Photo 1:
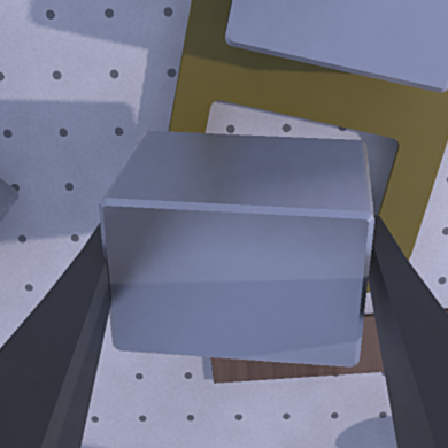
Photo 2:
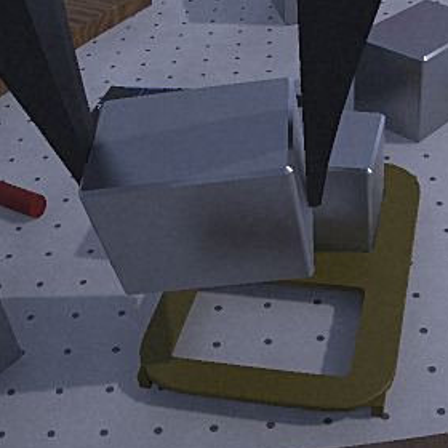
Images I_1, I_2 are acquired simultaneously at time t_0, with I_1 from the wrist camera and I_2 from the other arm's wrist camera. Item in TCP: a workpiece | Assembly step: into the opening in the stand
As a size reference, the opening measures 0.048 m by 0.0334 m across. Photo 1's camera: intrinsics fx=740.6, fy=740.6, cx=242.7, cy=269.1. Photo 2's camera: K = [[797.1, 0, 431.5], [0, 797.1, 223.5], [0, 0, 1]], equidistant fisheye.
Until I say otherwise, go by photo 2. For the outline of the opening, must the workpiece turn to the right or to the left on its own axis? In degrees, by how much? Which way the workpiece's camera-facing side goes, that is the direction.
left, 11°
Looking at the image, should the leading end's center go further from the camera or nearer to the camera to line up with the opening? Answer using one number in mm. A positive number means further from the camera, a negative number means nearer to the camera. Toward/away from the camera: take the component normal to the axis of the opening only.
-4.0
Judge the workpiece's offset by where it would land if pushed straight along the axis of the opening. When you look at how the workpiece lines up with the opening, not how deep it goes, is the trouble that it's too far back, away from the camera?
Yes
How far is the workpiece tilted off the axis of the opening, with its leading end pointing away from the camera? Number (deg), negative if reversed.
8
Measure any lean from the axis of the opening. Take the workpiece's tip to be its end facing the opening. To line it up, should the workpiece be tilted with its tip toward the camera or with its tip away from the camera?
Tilt it 8° with its tip toward the camera.
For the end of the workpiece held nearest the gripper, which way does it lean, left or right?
left
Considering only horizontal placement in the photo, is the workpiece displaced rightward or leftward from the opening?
It's displaced leftward.
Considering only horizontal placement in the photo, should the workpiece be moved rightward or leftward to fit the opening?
It should be moved rightward.
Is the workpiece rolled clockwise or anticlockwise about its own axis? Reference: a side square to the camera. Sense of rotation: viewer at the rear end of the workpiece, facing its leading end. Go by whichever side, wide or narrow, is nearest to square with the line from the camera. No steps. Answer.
clockwise
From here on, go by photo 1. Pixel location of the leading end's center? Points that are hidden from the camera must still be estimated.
(252, 204)
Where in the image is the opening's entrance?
(291, 184)
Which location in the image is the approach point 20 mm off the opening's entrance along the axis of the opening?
(296, 206)
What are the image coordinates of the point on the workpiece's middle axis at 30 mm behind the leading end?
(237, 273)
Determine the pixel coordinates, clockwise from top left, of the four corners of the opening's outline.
(212, 98), (401, 140), (365, 263), (187, 226)
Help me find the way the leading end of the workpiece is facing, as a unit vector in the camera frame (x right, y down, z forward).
[0.10, -0.50, 0.86]
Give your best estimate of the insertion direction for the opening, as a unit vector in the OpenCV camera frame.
[0.01, -0.37, 0.93]
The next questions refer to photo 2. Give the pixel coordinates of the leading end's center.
(220, 238)
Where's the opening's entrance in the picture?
(269, 320)
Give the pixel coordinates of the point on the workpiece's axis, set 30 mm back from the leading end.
(193, 149)
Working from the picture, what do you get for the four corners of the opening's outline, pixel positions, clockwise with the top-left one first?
(202, 271), (366, 287), (348, 377), (167, 355)
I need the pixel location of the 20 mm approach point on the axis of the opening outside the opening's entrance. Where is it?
(263, 265)
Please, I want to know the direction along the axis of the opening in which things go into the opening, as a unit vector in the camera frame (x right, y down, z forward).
[-0.06, 0.78, 0.62]
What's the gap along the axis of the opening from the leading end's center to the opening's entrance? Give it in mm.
27.3 mm
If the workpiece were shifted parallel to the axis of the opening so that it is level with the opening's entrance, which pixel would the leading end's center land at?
(232, 315)
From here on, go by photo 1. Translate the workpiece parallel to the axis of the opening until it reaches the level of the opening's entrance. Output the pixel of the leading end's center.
(251, 173)
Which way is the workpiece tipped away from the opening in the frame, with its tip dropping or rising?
rising
